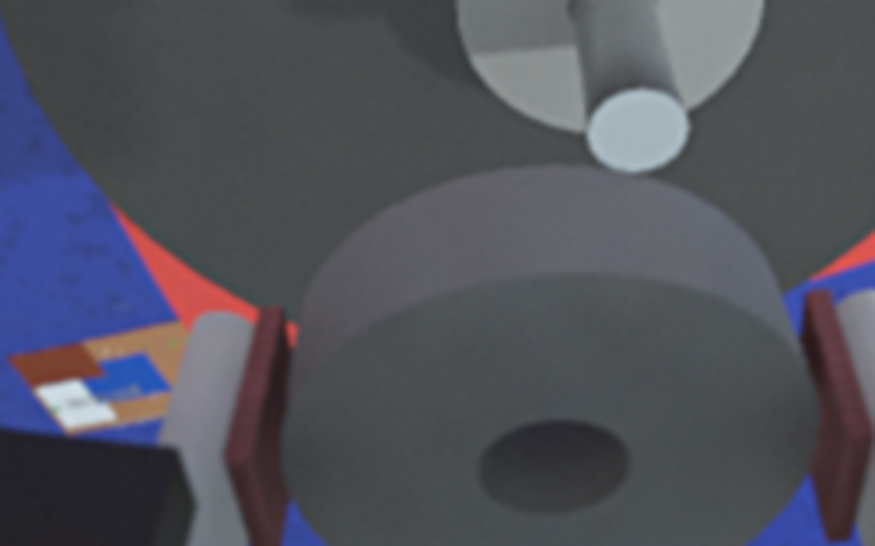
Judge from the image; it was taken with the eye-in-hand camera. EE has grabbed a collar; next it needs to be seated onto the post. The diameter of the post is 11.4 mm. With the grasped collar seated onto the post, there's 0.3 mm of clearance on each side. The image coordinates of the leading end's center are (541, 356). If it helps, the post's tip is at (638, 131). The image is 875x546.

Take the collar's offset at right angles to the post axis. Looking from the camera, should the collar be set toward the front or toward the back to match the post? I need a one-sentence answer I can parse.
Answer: It should be set toward the back.
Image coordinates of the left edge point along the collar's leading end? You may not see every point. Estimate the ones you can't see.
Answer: (302, 381)
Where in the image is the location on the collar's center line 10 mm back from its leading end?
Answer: (550, 439)
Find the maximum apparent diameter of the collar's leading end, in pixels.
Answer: 487
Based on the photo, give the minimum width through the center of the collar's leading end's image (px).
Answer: 338
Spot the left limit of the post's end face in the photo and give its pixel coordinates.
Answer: (588, 138)
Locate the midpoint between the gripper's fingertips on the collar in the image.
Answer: (546, 360)
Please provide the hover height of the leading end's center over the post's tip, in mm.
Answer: 38.5
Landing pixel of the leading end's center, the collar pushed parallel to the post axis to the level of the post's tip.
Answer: (525, 115)
